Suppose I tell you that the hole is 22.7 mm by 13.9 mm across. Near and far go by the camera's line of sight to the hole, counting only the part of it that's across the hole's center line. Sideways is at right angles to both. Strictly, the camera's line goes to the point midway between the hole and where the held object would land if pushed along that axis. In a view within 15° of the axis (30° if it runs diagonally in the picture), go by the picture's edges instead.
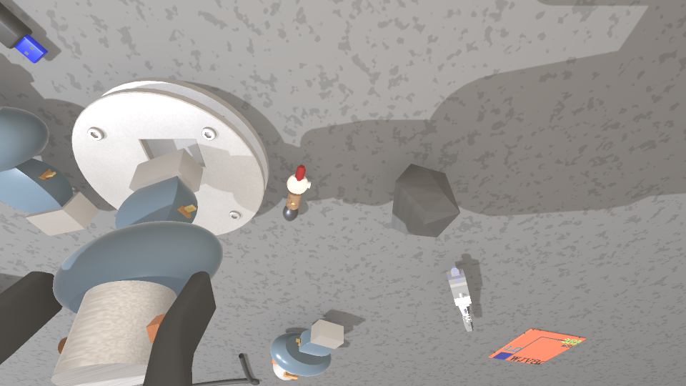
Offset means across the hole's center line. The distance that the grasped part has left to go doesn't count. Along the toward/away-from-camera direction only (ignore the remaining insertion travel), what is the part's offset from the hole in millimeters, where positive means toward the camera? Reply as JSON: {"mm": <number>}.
{"mm": -2}
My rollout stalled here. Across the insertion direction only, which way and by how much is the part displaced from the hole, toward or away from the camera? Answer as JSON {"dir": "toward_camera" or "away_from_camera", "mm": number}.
{"dir": "away_from_camera", "mm": 2}
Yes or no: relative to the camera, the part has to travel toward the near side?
Yes
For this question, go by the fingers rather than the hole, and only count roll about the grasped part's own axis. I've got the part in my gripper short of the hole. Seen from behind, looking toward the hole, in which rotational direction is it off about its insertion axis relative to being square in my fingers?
Counter-clockwise
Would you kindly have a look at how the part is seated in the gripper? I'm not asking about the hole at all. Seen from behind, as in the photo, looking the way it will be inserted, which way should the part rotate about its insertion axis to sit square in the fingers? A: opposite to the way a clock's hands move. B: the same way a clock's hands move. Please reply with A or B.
B
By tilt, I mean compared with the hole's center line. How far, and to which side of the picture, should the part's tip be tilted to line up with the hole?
11.5° to the right
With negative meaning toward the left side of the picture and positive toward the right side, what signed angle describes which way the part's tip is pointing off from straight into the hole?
-11.5°
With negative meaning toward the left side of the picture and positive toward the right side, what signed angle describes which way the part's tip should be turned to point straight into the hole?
+11.5°
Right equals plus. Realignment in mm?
-2 mm
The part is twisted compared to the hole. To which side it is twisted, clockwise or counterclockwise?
Counterclockwise
